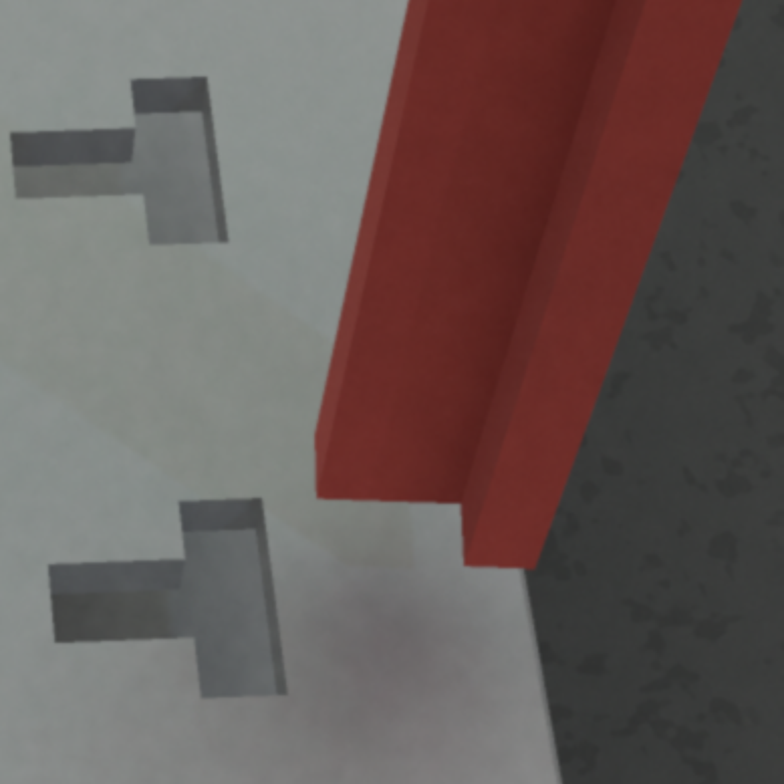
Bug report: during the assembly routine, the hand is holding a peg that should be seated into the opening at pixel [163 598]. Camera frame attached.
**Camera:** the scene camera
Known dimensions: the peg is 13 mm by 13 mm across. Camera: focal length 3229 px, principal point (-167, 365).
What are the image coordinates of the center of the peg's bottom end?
(420, 473)

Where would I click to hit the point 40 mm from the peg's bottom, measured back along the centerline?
(525, 99)

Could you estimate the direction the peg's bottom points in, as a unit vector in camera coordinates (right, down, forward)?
[0.02, 0.50, 0.86]

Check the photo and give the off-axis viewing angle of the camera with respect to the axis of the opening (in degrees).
29°

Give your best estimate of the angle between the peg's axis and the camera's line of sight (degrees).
29°

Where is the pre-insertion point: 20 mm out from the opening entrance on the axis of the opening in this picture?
(190, 433)

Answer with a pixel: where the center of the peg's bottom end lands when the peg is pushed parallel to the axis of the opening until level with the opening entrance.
(400, 544)

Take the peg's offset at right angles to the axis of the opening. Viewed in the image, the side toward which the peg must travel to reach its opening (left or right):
Left

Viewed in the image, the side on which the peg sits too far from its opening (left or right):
Right

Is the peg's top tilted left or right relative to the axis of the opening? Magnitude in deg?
0°

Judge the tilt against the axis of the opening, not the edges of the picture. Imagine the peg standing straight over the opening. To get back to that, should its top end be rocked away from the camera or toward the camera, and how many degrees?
Away from the camera, 3 degrees.

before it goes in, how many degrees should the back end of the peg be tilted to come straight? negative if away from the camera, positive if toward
-3°

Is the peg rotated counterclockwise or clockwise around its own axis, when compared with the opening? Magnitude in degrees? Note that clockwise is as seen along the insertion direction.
Clockwise, 5°

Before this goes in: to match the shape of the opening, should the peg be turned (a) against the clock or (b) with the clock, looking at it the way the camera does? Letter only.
a

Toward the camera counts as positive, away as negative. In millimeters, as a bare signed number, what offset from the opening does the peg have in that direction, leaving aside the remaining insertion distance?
-7.8

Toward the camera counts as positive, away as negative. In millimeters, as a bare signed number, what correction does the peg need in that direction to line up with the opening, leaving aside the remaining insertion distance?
7.8
